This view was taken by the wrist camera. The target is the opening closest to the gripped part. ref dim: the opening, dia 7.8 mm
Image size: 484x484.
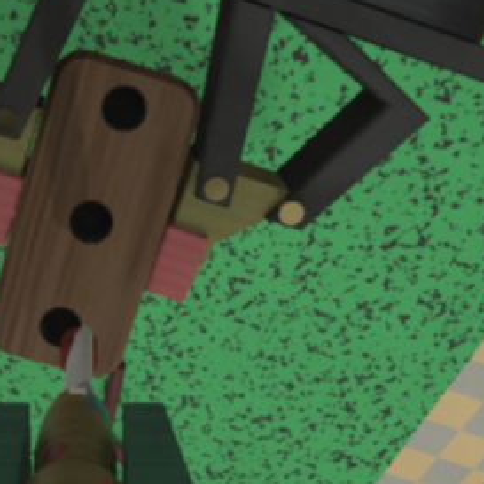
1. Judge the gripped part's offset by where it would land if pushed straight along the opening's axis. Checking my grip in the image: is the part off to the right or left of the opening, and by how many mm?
Right, 3.7 mm

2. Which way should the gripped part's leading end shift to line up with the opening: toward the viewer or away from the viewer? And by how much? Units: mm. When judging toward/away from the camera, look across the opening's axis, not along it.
1.4 mm away

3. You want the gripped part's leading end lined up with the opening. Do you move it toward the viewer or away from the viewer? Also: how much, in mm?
1.4 mm away
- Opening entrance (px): [60, 327]
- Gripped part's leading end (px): [78, 344]
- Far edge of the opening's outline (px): [59, 345]
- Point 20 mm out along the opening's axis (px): [56, 361]
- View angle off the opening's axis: 17.7°
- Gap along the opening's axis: 13.9 mm
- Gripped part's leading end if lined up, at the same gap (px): [58, 350]
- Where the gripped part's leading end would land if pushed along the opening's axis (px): [79, 321]
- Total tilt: 0.2°
